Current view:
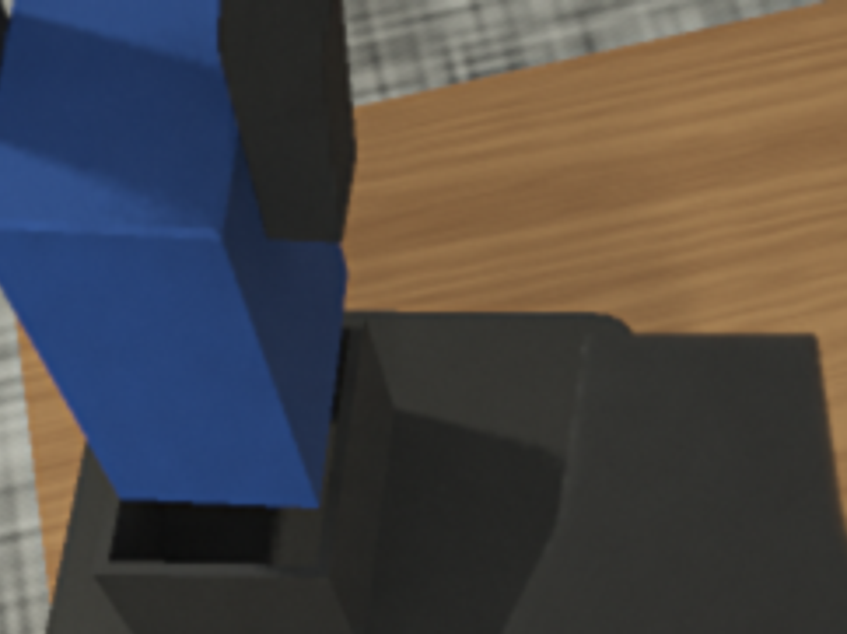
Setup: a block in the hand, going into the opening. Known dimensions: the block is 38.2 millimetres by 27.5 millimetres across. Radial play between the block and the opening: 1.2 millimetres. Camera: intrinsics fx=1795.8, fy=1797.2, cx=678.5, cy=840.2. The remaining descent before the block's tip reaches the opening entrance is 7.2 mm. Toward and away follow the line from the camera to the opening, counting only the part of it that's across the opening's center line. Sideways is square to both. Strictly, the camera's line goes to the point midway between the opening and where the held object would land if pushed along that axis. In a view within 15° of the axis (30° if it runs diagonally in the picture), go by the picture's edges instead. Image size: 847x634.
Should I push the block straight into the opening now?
Not yet. Swing the block's top 5.0° to the far side, pivoting on its leading end. Shift the block 4 mm left and 3 mm to the near side. Then guide it straight in.
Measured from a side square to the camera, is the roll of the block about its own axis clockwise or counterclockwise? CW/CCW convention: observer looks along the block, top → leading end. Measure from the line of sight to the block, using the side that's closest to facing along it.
clockwise
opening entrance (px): (232, 442)
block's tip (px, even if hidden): (238, 385)
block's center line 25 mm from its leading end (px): (194, 277)
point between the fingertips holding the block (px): (159, 187)
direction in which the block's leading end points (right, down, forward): [-0.01, 0.32, 0.95]
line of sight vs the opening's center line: 38.4°
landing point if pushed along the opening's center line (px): (252, 416)
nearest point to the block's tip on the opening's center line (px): (217, 412)
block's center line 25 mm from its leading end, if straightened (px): (184, 266)
